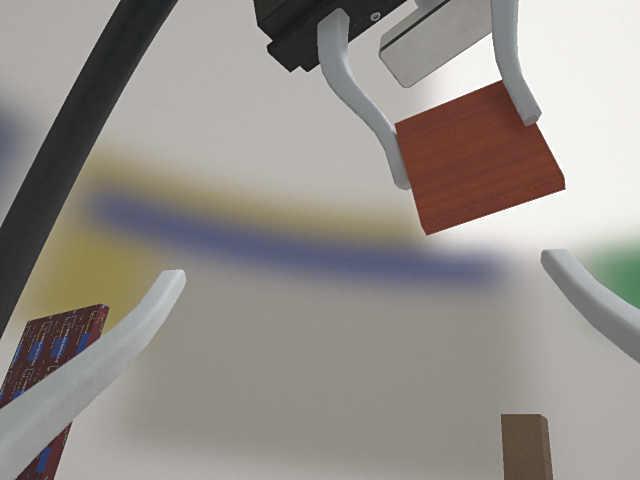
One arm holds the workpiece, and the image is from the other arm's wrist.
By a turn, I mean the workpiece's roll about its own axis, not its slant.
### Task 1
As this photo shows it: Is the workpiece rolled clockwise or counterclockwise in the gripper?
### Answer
clockwise
